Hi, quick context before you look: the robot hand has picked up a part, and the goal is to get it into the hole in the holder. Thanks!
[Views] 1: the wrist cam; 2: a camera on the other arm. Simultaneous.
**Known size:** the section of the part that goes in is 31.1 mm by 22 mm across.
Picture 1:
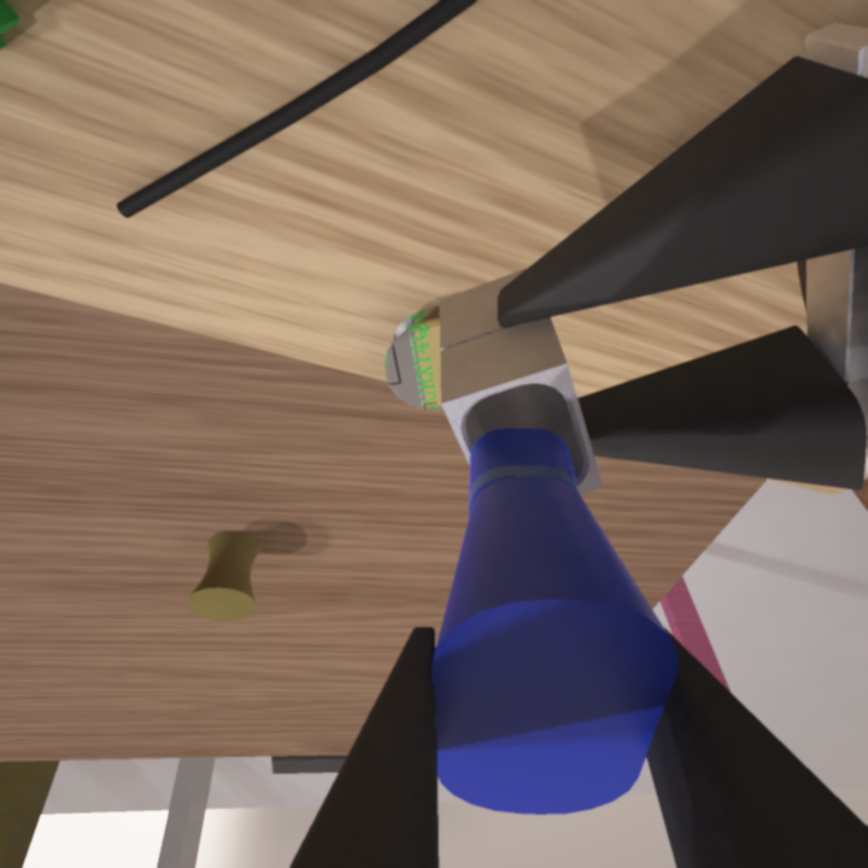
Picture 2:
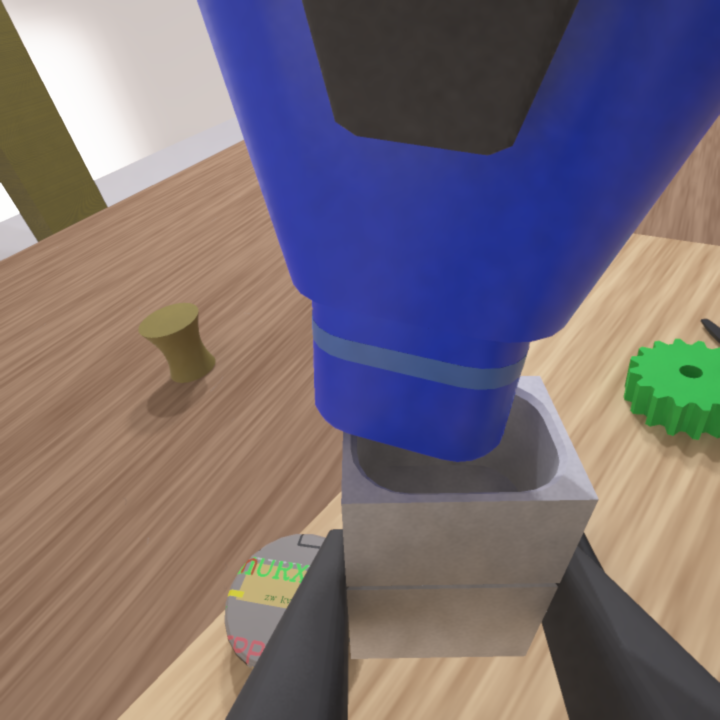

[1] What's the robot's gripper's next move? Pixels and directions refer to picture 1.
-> Tilt the part's tail end 2° right and 3° away from the camera, pivoting on its leading end. Turn it 20° counterclockwise, as seen from its tail end. Shift the part 3.6 mm right and 7.5 mm toward the camera. Then slide it straight in.
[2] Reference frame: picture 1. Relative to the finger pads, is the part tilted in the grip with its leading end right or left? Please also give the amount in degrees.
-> 3° right
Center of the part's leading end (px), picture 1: [516, 480]
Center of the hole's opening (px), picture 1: [526, 448]
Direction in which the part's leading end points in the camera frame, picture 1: [0.05, -0.57, 0.82]
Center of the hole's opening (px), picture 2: [454, 431]
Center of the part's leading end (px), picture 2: [410, 404]
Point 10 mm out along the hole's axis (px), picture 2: [460, 385]
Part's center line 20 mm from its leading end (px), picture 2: [423, 300]
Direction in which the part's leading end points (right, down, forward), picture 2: [-0.04, 0.81, 0.59]
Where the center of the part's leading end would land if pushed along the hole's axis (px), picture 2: [409, 412]
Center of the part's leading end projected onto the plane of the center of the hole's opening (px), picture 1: [515, 475]
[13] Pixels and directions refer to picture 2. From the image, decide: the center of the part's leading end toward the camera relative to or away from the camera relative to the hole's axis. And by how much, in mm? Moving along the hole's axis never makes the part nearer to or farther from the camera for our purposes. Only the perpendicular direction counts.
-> 3.2 mm away
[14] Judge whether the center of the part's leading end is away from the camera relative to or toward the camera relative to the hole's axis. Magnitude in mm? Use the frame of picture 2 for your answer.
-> 3.2 mm away
